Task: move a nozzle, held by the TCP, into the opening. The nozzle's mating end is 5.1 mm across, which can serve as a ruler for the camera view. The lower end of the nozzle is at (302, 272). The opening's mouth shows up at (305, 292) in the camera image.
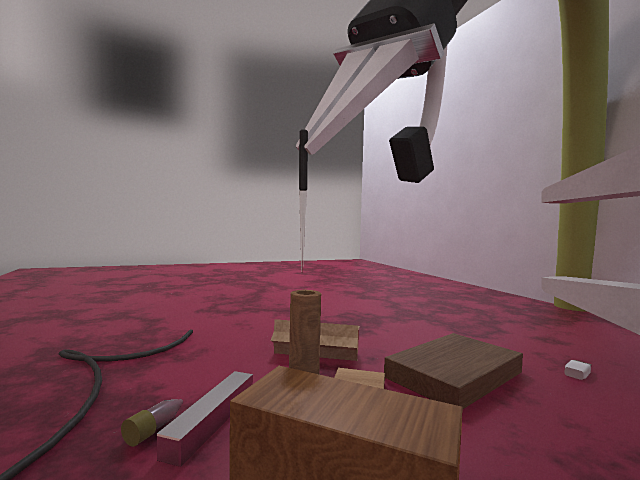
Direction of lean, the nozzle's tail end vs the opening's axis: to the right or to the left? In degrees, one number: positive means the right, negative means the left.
-0.6
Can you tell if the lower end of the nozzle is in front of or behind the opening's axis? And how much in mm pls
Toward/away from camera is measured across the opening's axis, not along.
Can't tell exactly from this view: somewhere between 7.0 mm in front and 6.0 mm behind. A closer look or another angle would help.
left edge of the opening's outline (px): (296, 292)
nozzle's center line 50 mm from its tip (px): (303, 193)
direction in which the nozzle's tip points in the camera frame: [-0.01, 1.00, 0.05]
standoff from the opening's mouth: 13.1 mm
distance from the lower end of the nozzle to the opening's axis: 2.7 mm
